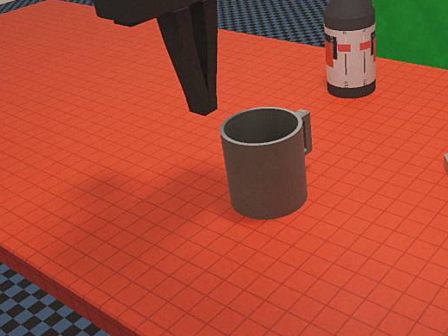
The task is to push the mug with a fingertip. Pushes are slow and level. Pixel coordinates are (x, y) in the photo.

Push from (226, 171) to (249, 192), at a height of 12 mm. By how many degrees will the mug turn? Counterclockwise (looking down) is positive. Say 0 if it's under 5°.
26
